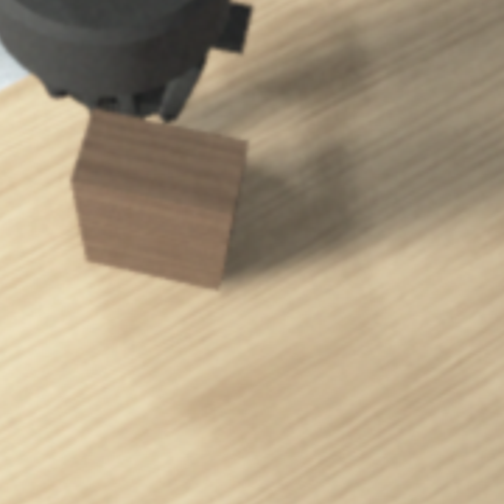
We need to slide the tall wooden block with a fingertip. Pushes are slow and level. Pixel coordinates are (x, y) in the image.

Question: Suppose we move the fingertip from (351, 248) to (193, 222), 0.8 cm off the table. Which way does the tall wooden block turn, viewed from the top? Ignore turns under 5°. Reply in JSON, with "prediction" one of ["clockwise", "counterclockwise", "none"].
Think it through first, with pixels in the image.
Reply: In the image, it goes mostly left.
The center of mass is at (160, 206). Projected to the push's height, it's at (160, 237).
The push's line passes above the center of mass.
Pushing left, above the center of mass, turns it counterclockwise.
Answer: {"prediction": "counterclockwise"}
